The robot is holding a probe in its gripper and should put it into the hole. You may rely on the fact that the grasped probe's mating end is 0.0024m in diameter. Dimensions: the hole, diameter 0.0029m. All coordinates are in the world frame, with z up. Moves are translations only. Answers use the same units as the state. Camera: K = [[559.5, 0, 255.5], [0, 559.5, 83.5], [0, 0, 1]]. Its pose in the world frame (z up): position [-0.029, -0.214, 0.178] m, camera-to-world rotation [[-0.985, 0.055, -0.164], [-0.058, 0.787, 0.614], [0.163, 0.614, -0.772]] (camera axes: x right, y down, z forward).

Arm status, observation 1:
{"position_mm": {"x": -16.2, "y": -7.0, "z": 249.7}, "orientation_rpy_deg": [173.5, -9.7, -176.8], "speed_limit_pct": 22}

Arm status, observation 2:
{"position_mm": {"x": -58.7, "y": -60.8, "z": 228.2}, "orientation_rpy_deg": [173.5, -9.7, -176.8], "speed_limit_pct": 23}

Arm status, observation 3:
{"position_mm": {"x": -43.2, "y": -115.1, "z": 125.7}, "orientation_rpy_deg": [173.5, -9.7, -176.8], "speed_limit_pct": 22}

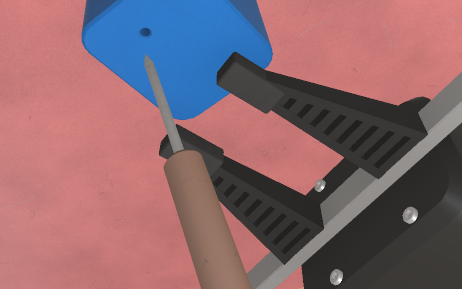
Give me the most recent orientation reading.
[173.5, -9.7, -176.8]

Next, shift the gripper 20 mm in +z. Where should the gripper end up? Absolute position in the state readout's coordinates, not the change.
{"x": -43.2, "y": -115.1, "z": 145.7}

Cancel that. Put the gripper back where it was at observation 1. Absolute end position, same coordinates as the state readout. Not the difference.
{"x": -16.2, "y": -7.0, "z": 249.7}

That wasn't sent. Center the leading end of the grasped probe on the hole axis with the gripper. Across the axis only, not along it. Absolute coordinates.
{"x": -43.2, "y": -115.1, "z": 125.7}
